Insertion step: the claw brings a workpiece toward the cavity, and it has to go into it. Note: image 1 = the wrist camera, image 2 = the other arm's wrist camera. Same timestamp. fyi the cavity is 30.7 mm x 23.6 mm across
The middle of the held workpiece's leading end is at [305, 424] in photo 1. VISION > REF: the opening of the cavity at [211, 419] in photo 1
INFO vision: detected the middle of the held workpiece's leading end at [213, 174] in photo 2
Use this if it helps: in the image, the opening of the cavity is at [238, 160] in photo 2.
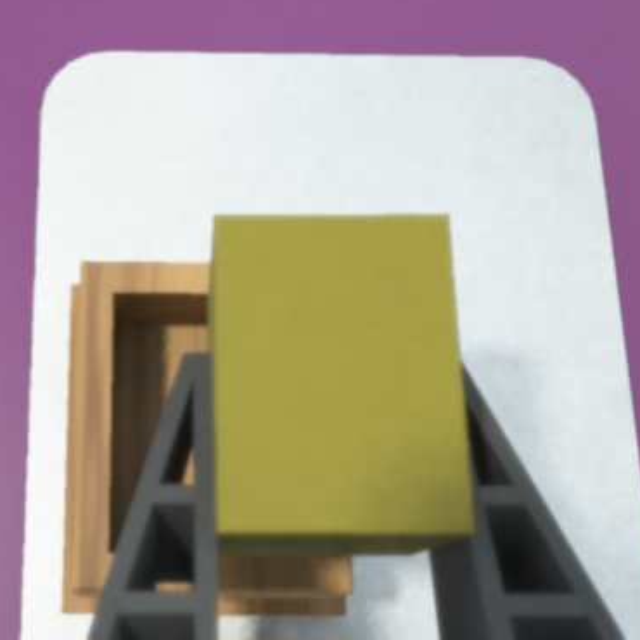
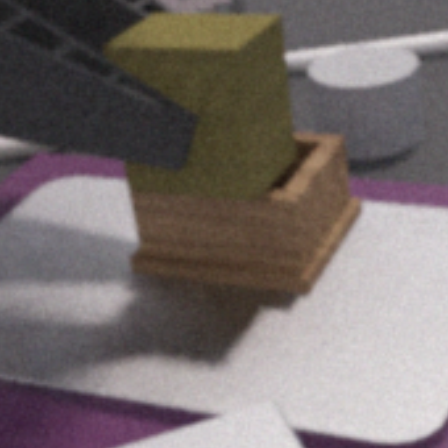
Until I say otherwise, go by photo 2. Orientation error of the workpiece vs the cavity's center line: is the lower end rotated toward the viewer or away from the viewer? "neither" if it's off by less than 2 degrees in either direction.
Toward
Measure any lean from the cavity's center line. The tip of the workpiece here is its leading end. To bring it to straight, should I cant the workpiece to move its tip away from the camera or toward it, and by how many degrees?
Tip away from the camera, 2.7°
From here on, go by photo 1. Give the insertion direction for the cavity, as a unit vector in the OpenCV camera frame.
[-0.01, 0.33, 0.94]
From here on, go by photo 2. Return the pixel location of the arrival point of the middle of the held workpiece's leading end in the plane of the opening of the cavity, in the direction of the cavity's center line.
[214, 182]
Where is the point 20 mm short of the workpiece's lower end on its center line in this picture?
[201, 85]
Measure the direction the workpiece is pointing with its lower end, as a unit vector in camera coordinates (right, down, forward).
[0.10, 0.90, 0.43]
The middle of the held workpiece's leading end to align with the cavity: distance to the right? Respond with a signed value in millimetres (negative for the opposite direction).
+5.8
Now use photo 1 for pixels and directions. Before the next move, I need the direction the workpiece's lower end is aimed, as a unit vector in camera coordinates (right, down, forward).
[0.03, 0.32, 0.95]
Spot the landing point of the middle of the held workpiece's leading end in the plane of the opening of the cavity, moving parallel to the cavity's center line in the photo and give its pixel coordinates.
[303, 427]
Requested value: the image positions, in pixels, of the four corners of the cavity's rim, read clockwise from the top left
[112, 291], [306, 294], [317, 555], [108, 553]
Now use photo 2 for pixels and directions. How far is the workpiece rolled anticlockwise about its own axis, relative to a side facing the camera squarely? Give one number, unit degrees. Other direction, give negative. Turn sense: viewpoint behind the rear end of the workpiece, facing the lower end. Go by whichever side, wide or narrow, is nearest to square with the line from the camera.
-28.2
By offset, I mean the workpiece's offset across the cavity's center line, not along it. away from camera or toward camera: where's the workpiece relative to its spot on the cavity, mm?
toward camera, 9.1 mm
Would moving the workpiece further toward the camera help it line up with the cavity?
No
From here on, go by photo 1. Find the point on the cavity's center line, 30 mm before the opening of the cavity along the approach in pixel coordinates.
[232, 362]
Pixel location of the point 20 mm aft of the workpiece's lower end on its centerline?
[323, 391]
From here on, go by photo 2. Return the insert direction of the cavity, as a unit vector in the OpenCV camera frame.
[0.11, 0.87, 0.47]
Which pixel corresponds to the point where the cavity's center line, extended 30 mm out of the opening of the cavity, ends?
[220, 31]
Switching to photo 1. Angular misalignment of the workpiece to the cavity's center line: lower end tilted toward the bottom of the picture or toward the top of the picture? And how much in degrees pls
Up, 0.6 degrees
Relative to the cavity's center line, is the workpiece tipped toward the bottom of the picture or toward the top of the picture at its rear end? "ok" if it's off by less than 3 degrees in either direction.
ok
